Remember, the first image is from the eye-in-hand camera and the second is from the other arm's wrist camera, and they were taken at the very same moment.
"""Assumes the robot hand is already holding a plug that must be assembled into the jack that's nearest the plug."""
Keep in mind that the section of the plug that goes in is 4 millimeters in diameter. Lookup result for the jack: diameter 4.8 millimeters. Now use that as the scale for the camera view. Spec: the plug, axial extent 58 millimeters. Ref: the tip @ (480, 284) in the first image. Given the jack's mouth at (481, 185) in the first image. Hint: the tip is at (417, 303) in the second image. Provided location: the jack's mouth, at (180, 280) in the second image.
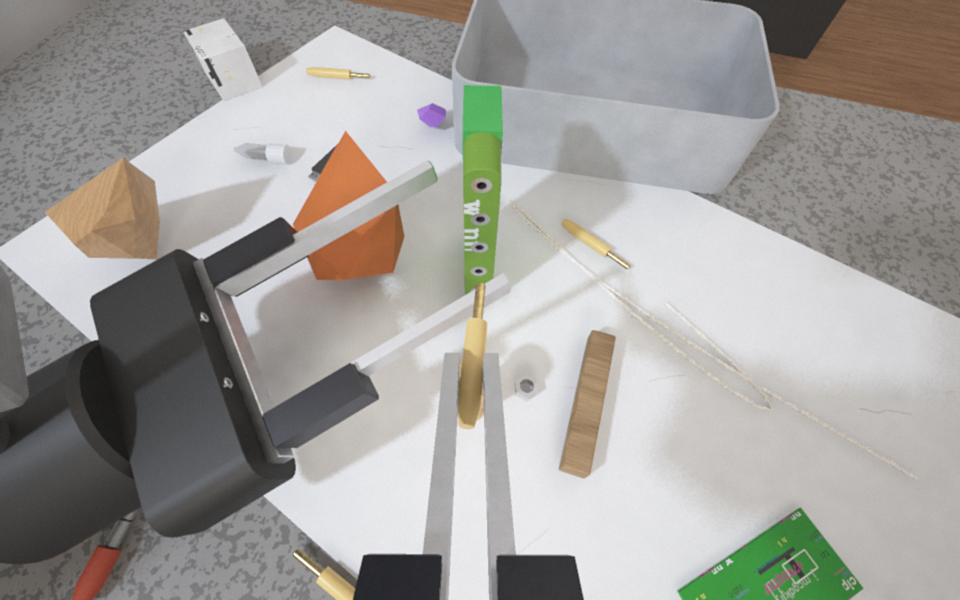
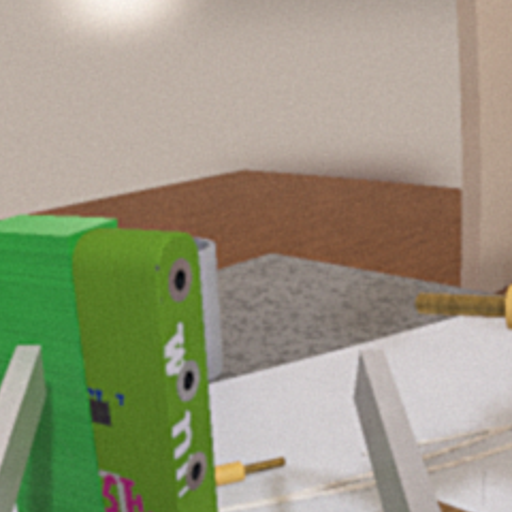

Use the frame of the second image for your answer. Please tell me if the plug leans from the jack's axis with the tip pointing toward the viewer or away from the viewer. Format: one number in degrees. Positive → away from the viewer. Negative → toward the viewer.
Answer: 6
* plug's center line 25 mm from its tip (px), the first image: (475, 339)
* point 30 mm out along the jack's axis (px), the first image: (481, 238)
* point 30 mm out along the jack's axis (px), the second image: (308, 292)
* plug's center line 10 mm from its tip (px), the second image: (468, 305)
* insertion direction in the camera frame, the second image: [-0.86, -0.07, 0.50]
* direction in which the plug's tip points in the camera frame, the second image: [-0.81, -0.02, 0.58]
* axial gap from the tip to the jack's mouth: 53 mm
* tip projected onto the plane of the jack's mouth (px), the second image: (179, 281)
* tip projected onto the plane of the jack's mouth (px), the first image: (481, 185)
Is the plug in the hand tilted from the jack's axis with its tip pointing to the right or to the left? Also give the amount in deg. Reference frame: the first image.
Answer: 5° right
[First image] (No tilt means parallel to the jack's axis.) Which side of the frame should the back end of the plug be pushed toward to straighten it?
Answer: Right
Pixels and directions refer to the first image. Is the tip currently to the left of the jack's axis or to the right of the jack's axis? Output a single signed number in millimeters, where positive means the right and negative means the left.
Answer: 0
